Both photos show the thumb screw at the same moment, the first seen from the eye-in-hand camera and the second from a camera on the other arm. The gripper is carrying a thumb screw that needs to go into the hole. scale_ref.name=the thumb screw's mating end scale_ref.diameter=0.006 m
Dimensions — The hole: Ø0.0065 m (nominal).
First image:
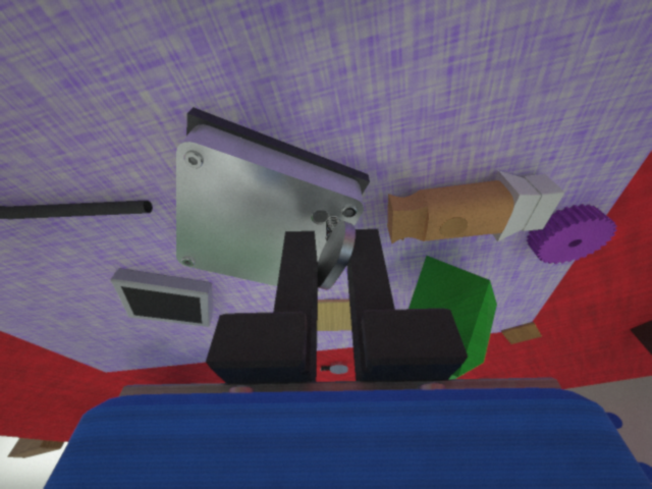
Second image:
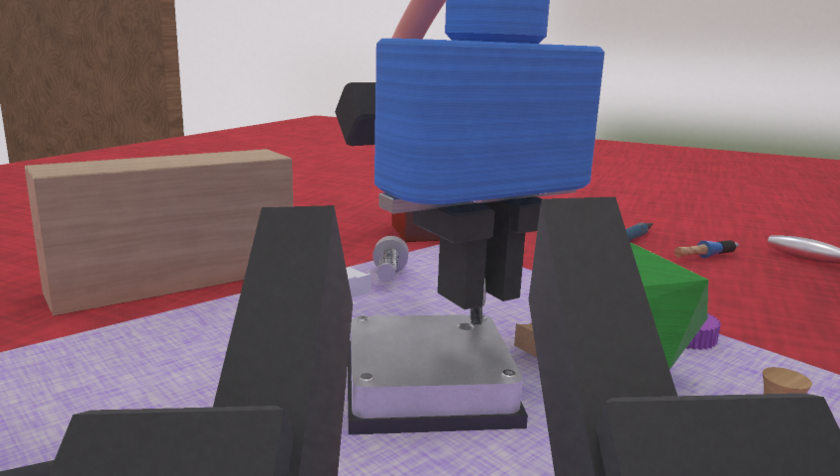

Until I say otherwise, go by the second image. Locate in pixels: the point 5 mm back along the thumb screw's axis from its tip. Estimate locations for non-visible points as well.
(476, 312)
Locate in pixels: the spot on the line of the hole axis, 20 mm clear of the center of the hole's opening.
(468, 285)
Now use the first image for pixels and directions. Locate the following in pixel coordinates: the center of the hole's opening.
(320, 217)
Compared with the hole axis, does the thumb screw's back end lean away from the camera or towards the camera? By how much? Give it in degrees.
4° towards
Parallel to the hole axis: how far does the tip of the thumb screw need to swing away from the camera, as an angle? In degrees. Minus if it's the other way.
-4
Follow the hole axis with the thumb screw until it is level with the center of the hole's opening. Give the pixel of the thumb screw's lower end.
(333, 219)
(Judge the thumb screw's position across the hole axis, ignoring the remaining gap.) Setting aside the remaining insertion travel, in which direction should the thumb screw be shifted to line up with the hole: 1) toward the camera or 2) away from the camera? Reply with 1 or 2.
1
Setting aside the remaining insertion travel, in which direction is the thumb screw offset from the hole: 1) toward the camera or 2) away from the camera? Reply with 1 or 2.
2
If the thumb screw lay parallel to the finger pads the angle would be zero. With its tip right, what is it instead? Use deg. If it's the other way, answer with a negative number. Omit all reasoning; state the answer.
1
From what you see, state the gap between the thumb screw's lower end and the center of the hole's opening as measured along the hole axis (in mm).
1
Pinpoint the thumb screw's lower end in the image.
(333, 221)
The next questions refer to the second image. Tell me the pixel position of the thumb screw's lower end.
(476, 323)
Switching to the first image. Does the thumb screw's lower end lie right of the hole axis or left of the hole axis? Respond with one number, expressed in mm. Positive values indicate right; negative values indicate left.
5
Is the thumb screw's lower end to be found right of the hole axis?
yes
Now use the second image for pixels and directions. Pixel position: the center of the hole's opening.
(465, 326)
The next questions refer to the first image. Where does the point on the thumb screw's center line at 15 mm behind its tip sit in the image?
(333, 247)
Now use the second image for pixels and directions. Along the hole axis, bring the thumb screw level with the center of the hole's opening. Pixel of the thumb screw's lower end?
(476, 325)
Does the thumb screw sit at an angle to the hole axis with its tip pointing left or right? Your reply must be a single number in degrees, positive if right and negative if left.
3
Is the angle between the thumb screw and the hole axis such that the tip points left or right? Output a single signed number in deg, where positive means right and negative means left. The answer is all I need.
3
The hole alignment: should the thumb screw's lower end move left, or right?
left
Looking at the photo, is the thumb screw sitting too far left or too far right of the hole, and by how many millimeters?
Too far right, 5 mm
